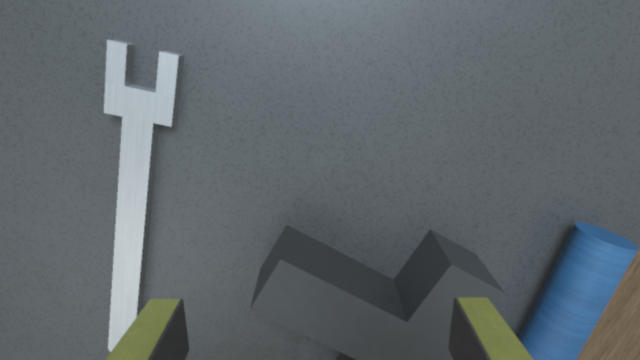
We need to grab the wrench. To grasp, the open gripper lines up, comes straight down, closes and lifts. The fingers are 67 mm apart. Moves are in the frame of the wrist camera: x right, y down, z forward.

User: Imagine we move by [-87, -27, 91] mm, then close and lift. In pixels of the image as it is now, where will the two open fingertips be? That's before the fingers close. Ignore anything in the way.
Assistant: [66, 201] and [207, 200]

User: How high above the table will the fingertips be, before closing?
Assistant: 4 mm

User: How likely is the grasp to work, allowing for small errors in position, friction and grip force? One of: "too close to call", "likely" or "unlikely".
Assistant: likely

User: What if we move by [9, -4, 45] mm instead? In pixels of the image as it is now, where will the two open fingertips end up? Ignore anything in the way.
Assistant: [253, 268] and [436, 267]

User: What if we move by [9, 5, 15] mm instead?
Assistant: [235, 323] and [465, 322]

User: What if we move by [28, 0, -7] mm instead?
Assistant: [297, 336] and [581, 334]
